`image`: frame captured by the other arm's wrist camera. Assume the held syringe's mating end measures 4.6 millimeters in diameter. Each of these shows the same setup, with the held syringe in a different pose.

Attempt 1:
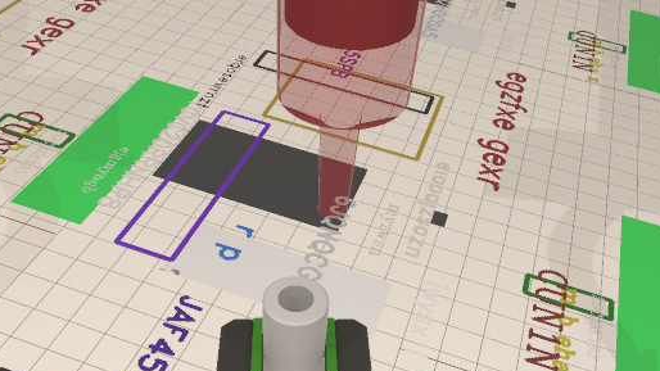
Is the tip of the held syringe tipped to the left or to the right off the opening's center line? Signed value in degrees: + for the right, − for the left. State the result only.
0
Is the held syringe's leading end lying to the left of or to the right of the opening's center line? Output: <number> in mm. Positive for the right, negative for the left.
4.2
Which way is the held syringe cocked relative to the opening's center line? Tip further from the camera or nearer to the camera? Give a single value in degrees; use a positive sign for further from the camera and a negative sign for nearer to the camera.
0
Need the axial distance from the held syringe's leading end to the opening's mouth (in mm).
17.1

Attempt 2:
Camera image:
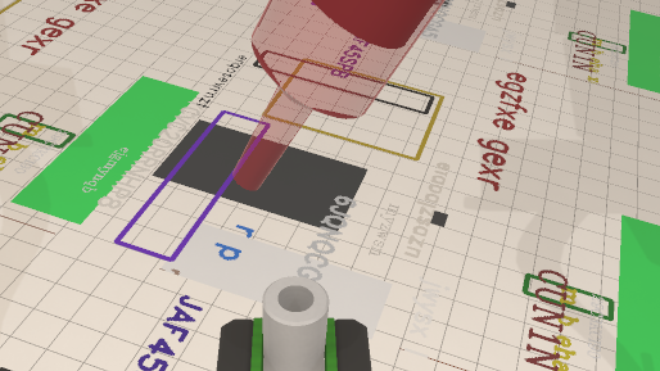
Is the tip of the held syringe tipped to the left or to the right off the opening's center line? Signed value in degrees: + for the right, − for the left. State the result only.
-27
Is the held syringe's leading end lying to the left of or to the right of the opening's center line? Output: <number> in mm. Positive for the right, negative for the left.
-6.6
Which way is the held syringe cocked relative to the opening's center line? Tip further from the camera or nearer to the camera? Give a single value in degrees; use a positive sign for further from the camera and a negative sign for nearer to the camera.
2
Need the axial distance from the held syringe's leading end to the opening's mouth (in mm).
20.8

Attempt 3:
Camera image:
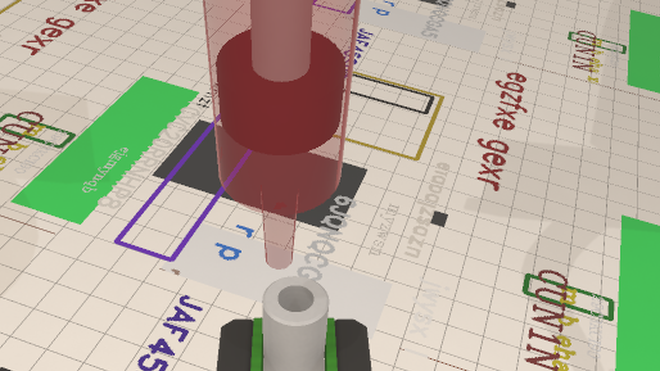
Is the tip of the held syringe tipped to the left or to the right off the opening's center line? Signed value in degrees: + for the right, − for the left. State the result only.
0
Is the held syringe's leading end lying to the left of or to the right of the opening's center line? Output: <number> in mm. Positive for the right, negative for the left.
-2.5
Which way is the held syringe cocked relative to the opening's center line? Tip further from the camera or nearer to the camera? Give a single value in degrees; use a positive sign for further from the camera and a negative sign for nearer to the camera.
6
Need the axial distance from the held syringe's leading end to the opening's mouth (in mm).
7.9

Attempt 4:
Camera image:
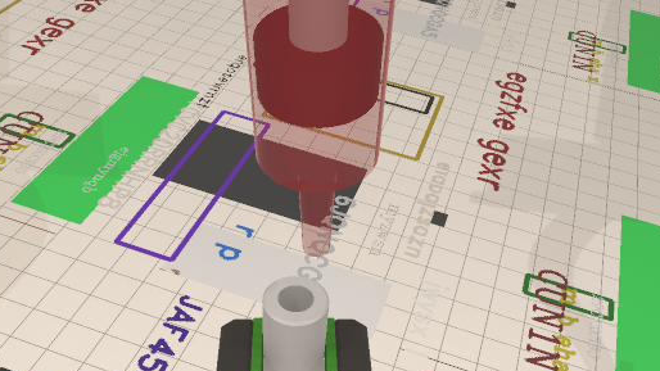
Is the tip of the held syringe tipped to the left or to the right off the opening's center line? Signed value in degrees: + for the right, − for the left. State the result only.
2
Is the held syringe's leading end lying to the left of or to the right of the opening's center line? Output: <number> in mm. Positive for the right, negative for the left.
2.5
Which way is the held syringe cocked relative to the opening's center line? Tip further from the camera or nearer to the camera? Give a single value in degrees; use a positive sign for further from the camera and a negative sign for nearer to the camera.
4
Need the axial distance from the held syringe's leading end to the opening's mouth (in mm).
9.8

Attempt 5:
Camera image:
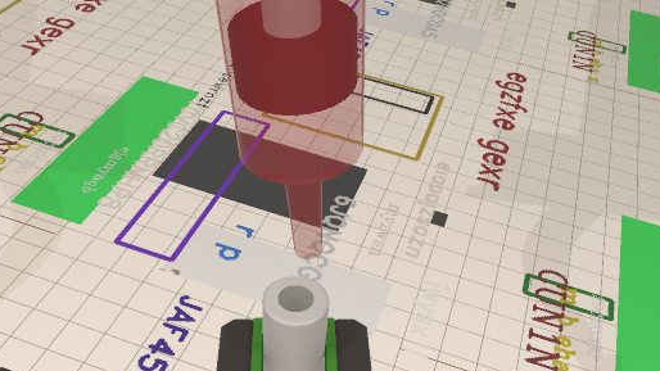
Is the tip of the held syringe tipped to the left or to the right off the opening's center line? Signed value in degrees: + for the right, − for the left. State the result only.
5
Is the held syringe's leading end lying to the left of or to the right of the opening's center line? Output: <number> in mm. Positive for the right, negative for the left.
1.4
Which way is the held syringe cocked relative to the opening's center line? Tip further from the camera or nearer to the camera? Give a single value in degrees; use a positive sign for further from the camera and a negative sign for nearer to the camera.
0
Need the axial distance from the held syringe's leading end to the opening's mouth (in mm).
10.5

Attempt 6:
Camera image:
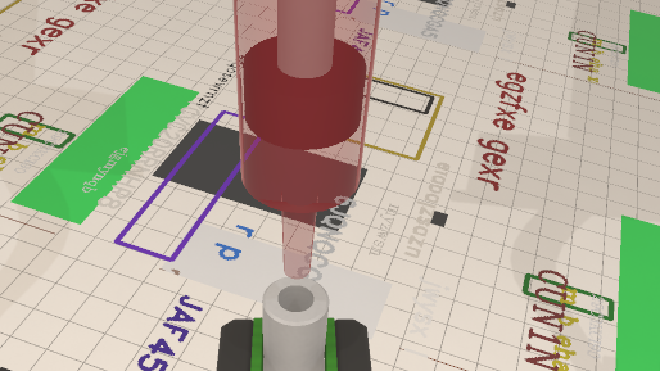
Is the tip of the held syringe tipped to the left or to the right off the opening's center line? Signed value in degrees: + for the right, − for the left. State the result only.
0
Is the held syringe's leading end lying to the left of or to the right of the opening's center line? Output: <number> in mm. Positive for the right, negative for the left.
0.0
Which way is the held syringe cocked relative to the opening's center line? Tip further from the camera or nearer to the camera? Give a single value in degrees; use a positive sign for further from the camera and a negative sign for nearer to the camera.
0
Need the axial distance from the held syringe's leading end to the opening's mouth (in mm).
6.0

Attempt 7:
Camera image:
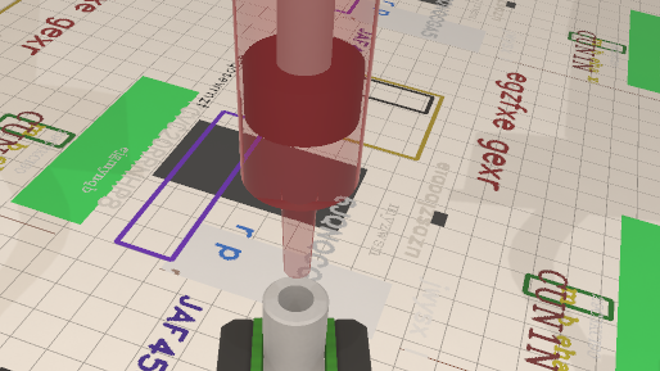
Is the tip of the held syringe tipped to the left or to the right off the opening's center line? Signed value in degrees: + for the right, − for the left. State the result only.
0
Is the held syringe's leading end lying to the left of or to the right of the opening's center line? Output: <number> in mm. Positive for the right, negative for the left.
0.0
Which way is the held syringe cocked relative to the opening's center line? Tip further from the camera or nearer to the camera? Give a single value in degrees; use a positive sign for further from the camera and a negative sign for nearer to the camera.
-1
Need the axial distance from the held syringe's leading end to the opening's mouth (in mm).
6.1

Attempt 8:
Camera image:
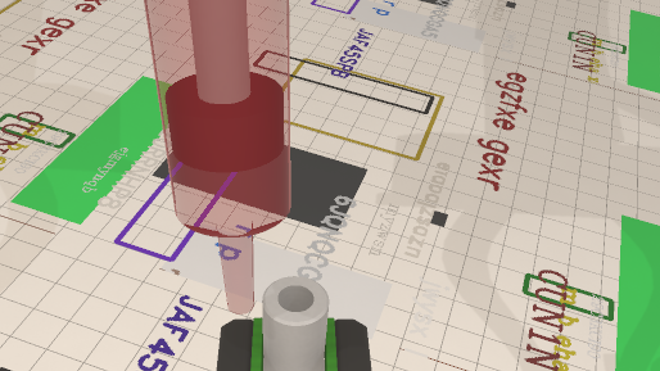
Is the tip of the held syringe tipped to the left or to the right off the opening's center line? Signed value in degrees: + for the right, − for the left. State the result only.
1
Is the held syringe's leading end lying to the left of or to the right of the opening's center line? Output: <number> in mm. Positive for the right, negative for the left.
-7.9
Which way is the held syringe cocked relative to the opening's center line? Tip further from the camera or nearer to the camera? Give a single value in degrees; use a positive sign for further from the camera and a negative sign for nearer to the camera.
-8
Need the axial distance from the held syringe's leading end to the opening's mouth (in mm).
2.5
